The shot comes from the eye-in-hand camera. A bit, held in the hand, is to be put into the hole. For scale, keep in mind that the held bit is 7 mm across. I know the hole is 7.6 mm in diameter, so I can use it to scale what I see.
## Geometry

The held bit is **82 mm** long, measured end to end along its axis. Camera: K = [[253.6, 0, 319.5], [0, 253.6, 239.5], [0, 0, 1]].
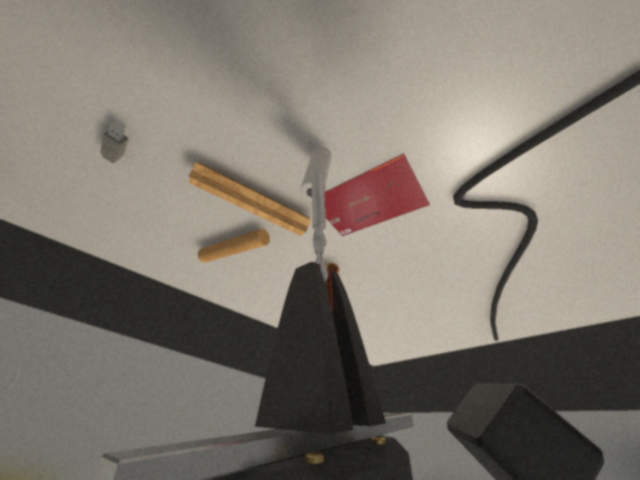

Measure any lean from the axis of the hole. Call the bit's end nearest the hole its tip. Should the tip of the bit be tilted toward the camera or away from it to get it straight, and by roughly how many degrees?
Away from the camera, 7°

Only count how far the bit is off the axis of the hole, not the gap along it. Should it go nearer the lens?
No

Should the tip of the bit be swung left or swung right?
It should be swung right.

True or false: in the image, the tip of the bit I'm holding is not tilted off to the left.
False

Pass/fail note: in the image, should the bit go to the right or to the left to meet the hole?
To the left
